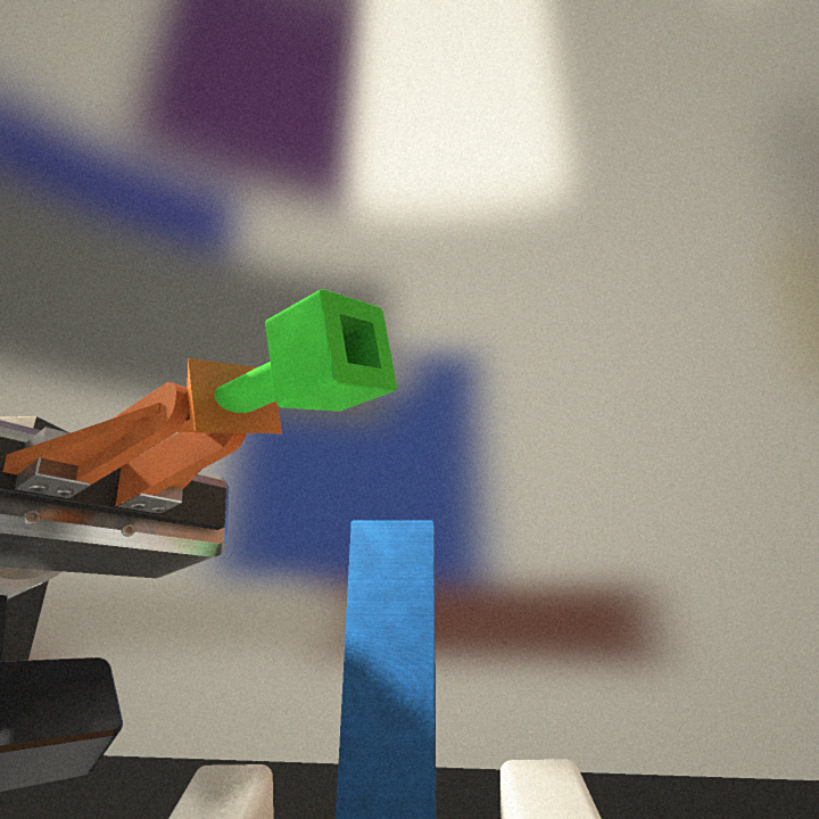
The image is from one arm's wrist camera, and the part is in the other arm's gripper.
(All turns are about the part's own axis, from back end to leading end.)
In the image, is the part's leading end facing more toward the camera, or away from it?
toward
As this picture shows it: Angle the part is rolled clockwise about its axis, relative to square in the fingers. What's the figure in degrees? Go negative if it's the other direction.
-15
